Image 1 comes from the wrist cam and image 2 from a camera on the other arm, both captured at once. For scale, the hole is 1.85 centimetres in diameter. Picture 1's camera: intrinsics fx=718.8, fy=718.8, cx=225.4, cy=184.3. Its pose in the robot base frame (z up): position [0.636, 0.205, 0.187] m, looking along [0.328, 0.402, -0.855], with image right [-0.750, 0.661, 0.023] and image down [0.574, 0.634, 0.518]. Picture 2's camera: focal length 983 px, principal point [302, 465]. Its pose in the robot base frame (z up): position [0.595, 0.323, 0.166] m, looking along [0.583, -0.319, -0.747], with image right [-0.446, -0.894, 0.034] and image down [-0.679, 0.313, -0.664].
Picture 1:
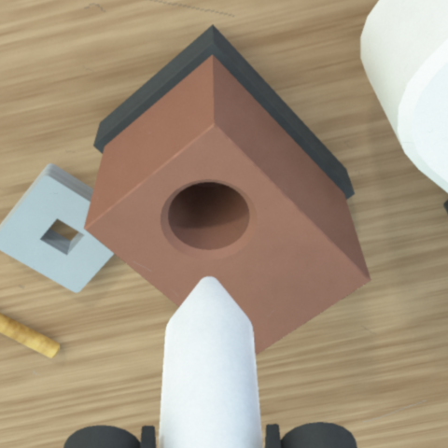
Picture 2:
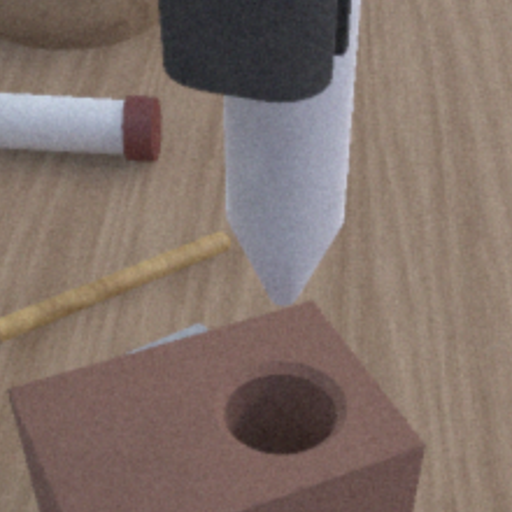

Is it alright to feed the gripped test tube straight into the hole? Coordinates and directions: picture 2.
Yes. It's lined up and straight, so guide it straight in.
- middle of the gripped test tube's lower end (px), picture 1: [209, 284]
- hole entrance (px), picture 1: [208, 220]
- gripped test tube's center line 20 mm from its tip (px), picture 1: [209, 358]
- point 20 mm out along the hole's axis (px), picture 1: [209, 277]
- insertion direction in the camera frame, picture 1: [-0.02, -0.52, 0.85]
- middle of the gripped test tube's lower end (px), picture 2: [283, 297]
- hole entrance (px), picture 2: [280, 406]
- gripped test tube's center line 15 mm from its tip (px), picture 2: [285, 208]
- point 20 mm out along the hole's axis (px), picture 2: [283, 309]
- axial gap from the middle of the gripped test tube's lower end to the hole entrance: 22 mm
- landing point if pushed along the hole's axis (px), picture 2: [280, 405]
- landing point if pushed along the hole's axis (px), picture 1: [208, 221]
